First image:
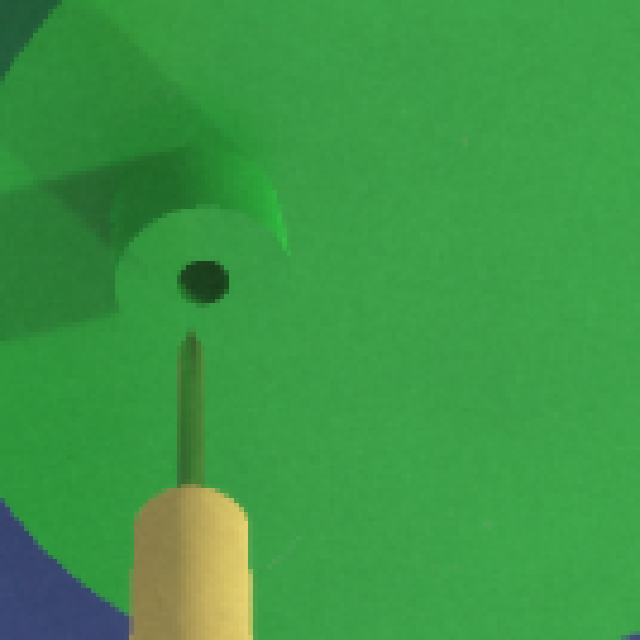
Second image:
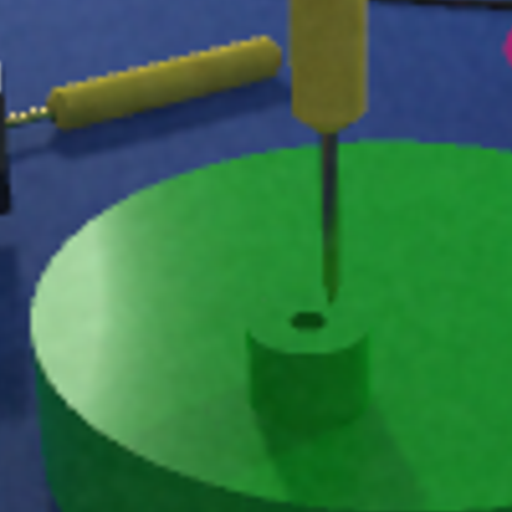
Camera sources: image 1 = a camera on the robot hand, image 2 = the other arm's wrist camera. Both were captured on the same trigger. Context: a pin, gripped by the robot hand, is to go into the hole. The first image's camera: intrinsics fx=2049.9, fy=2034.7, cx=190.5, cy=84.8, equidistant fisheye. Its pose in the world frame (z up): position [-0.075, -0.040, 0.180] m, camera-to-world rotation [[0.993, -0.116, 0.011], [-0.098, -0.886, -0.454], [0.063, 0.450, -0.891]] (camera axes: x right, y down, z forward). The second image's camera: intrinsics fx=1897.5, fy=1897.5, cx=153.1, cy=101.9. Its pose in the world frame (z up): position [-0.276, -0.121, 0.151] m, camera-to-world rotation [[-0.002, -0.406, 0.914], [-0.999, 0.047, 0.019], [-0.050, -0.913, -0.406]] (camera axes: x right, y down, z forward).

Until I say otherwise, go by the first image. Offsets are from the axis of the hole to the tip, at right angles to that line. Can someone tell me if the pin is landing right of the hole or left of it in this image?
It's landing left of it.
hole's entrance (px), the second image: (307, 321)
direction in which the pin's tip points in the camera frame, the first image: [0.00, -0.45, 0.89]
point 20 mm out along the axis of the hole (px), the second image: (305, 175)
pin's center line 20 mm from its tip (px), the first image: (191, 473)
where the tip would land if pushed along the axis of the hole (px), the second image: (332, 326)
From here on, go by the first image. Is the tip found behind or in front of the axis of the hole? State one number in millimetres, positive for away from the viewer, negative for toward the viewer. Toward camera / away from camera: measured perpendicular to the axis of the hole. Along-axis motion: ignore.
2.8
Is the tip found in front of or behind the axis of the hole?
behind
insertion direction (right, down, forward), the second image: [0.05, 0.91, 0.41]
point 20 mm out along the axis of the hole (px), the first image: (221, 419)
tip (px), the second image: (331, 305)
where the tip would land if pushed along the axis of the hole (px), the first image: (188, 312)
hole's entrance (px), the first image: (203, 282)
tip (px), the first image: (191, 331)
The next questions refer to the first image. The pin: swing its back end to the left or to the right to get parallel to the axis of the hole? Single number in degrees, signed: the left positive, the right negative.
-4
